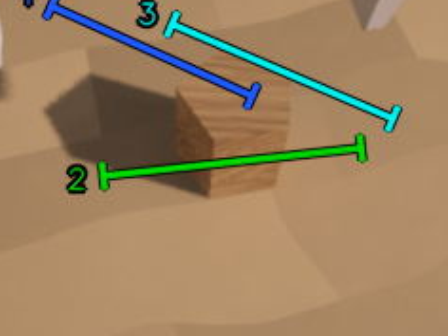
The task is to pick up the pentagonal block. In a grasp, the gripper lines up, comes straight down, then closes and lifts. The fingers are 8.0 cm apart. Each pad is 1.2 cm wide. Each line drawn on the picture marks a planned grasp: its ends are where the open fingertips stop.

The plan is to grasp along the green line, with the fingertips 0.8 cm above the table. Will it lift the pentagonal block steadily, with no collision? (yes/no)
yes
